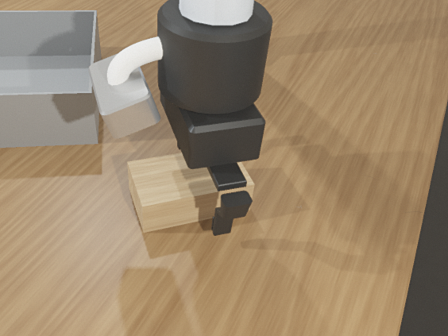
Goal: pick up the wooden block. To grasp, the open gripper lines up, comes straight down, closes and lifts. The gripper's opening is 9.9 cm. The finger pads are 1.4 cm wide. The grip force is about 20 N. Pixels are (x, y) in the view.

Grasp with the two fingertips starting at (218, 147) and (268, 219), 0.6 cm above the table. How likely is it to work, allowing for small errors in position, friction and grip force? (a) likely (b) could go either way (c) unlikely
b
